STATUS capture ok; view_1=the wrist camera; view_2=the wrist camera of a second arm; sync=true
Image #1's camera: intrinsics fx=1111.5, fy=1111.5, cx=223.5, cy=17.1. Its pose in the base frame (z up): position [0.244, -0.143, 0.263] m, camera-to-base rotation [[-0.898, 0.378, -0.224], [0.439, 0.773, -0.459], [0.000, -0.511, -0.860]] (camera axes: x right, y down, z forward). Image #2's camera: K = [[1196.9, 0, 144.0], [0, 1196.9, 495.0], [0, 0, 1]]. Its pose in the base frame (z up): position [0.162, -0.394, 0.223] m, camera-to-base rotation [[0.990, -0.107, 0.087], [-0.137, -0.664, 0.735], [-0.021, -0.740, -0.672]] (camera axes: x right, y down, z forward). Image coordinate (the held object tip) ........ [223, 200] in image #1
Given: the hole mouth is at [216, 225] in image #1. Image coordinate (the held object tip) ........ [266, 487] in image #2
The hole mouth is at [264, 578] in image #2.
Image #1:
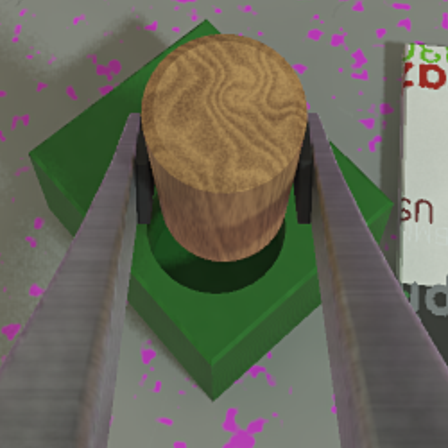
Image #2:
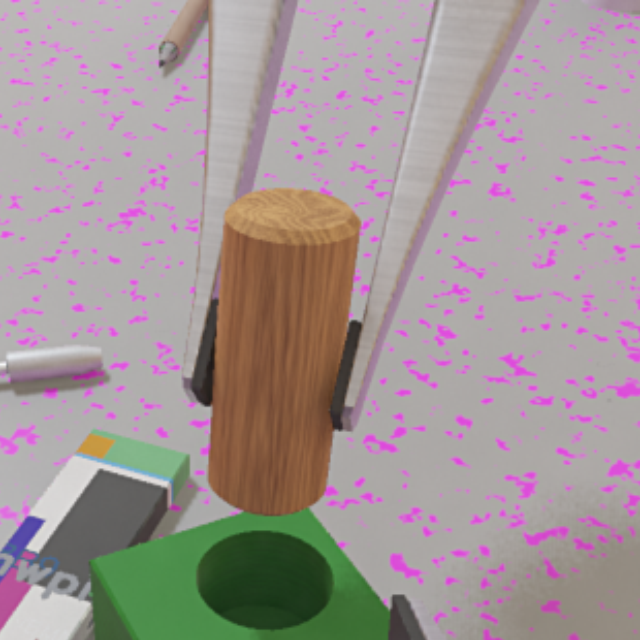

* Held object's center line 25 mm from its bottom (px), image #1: [223, 167]
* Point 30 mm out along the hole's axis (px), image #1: [215, 170]
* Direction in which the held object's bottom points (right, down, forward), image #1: [0.00, 0.38, 0.93]
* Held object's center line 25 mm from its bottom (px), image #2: [276, 380]
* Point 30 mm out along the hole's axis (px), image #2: [271, 474]
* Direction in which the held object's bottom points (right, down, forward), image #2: [-0.02, 0.83, 0.56]
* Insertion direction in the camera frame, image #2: [0.02, 0.74, 0.67]
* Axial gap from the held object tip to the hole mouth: 0.0232 m
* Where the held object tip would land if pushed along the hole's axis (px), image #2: [261, 565]
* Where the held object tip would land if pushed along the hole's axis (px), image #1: [223, 240]

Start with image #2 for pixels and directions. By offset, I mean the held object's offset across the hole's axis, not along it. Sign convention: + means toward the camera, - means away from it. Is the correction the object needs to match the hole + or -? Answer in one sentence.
The correction is +.

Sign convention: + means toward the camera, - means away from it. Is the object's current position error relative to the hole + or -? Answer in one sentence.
The error is -.

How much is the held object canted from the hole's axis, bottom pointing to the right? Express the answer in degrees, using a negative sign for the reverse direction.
-2

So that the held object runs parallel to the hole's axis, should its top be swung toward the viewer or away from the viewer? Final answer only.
Toward

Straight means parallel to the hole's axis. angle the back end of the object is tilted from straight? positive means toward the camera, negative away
-8°
